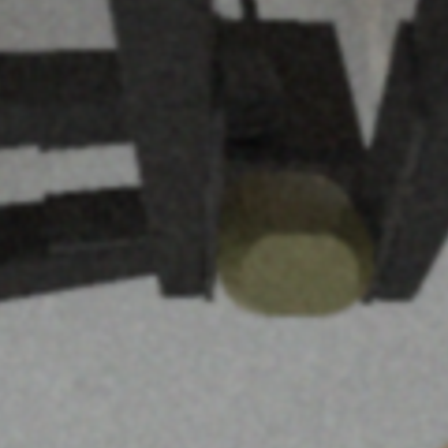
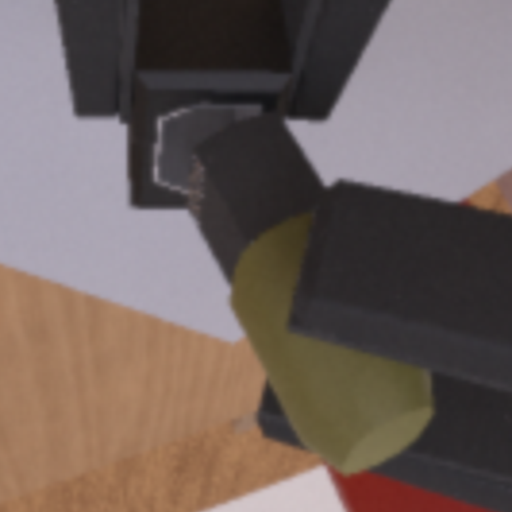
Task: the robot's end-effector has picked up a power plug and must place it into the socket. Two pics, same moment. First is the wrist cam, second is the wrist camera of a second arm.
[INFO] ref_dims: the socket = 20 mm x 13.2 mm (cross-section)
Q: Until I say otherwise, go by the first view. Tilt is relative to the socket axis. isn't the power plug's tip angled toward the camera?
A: no

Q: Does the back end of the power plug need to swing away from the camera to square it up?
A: Yes

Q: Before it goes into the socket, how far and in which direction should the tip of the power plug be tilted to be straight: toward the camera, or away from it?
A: 21.8° toward the camera

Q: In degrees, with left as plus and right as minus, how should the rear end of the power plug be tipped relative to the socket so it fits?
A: +2.8°

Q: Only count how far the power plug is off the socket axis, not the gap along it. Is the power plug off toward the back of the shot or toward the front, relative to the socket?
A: Toward the front

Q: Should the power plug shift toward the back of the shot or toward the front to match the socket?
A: Toward the back

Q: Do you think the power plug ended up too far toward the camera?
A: Yes
